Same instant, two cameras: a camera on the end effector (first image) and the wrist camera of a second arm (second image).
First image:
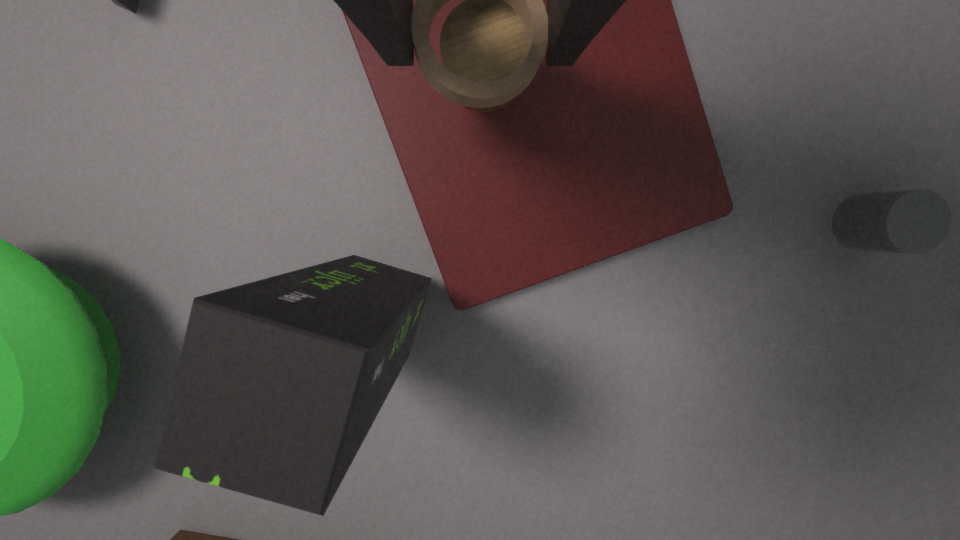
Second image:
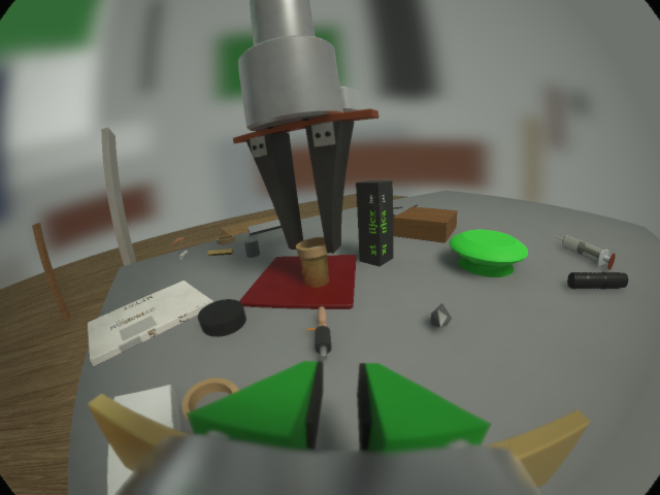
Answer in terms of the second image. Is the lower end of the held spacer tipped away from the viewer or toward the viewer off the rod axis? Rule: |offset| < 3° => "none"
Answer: none

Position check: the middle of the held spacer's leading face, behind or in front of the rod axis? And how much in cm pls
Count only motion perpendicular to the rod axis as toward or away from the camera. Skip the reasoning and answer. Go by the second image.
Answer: behind, 0.05 cm

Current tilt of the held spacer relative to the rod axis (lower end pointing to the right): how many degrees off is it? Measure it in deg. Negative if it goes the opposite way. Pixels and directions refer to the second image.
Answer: 6

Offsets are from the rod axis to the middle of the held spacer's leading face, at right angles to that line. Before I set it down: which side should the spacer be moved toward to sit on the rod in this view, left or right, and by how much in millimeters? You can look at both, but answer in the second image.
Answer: Left, 2.3 millimeters

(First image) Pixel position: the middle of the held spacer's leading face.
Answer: (478, 43)

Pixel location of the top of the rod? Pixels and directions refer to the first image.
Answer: (484, 43)

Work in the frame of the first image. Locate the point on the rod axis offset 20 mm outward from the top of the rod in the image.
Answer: (485, 9)

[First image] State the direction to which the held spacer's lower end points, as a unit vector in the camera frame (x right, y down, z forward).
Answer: [-0.08, -0.04, 1.00]

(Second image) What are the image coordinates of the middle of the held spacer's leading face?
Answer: (315, 250)

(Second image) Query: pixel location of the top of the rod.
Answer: (313, 256)

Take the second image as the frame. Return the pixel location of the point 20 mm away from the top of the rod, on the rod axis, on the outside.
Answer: (311, 235)

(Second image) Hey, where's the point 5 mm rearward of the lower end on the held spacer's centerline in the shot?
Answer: (314, 245)

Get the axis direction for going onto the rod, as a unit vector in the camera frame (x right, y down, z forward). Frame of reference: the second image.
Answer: [0.08, 0.94, 0.32]

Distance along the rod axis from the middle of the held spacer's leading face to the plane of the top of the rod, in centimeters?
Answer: 0.46 cm

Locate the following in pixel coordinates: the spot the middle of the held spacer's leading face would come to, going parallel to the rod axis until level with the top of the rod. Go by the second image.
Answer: (316, 255)

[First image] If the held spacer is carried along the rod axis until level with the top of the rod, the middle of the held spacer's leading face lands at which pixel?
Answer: (478, 49)
